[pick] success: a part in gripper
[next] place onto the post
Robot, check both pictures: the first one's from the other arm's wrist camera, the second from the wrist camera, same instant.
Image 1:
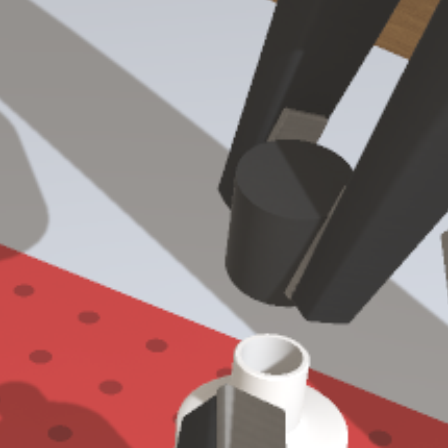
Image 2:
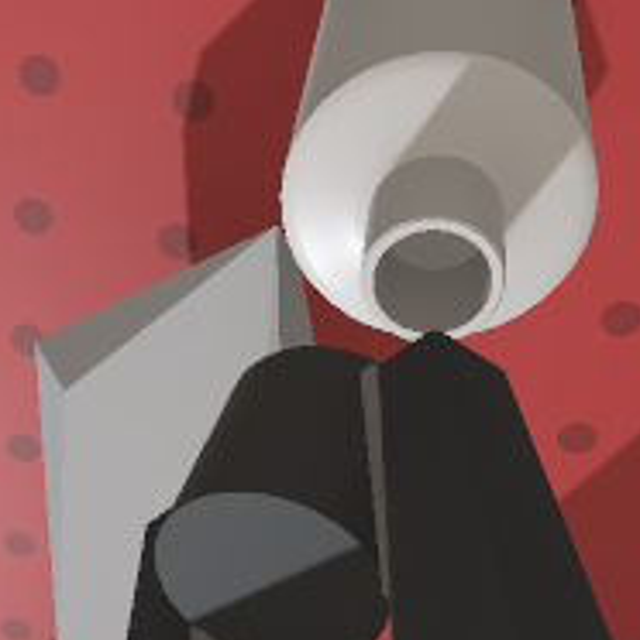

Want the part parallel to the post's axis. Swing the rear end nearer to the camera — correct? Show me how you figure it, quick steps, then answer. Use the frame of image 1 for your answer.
If it were straight, the part would be seen about 58° from end-on
It's seen about 46° from end-on
Its rear end leans 58 - 46 = 12° nearer to the camera, so its leading end points further from the camera
Answer: no
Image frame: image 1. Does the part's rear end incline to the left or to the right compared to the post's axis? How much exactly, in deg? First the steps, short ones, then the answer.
Leading end at [281, 267]
10 mm back along its center line: [289, 218]
If it were straight, that would be at [288, 210]
The difference has a component of 2.0 px to the right
At about 6.75 px/mm, that's 2.0 / 6.75 = 0.3 mm
Its rear end leans asin(0.3 / 10) = 2° that way, so its leading end points to the left
Answer: right, 2°
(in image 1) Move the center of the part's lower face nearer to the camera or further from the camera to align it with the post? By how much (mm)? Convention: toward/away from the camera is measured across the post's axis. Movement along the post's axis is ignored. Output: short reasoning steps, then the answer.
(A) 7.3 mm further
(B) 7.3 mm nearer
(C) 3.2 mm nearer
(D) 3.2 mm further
Image 1: leading end at [281, 267], post at [272, 355]
Image 2: leading end at [333, 433], post at [431, 283]
Let g be the gap along the axis, d the offset away from image 1's camera, and s the offset to the right in image 1
s ≈ -0.4 mm
In image 1 it looks 13.7 mm out along the axis: 0.8 g + 0.6 d = 13.7
In image 2 it looks -7.2 mm across the axis (right is positive): 0.97 d + 0.23 s = -7.2
Solving: g = 22.6 mm, d = -7.3 mm
Answer: A
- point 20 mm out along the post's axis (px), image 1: [285, 256]
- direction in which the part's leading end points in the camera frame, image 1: [-0.09, 0.63, 0.77]
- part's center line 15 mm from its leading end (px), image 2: [279, 559]
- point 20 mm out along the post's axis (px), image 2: [425, 406]
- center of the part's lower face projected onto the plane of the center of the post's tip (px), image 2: [352, 294]
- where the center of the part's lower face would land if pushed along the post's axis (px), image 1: [266, 381]
